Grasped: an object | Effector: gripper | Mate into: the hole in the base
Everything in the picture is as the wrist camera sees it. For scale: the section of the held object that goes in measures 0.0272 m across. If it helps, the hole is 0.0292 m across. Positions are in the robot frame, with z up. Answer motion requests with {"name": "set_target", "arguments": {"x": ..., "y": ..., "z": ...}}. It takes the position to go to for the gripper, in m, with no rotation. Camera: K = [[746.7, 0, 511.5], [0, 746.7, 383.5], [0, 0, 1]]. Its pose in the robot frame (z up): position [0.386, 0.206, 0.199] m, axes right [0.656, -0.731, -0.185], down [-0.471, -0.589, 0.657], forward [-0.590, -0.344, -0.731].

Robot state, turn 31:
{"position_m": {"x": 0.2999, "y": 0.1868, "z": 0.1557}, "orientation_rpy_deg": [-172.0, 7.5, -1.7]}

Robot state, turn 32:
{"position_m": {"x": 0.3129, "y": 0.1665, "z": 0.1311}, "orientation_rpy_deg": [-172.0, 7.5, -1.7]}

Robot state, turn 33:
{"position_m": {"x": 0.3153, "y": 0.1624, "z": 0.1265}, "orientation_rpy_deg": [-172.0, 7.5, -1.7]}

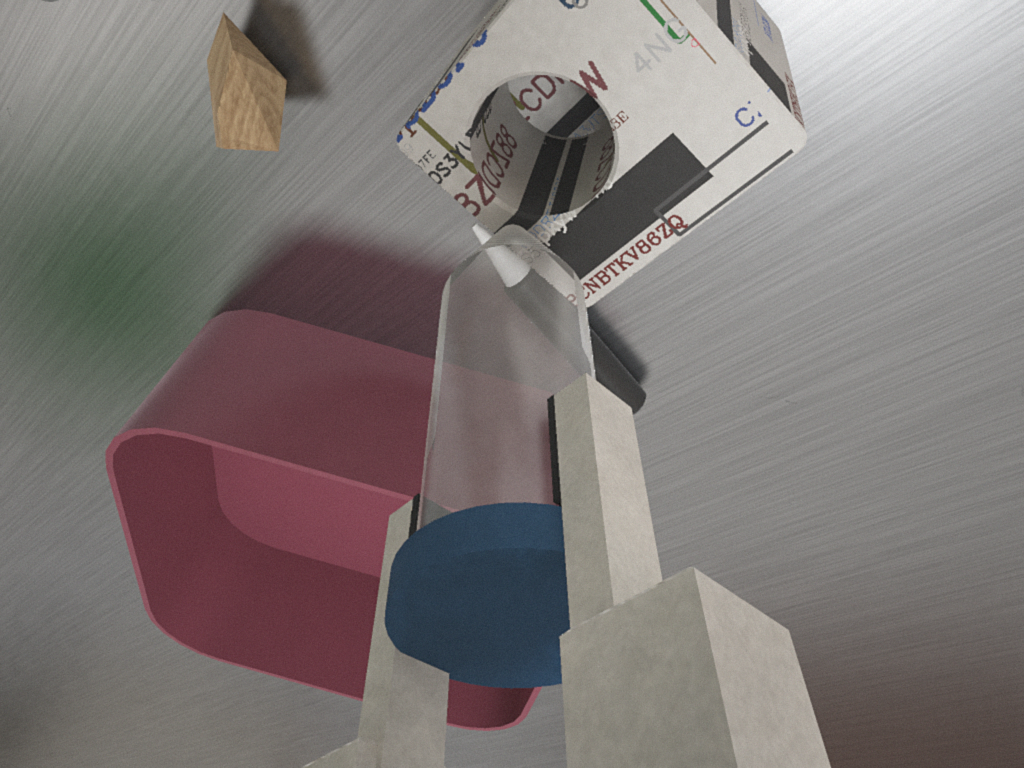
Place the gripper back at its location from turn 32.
{"name": "set_target", "arguments": {"x": 0.3129, "y": 0.1665, "z": 0.1311}}
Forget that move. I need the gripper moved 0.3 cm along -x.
{"name": "set_target", "arguments": {"x": 0.3123, "y": 0.1624, "z": 0.1265}}
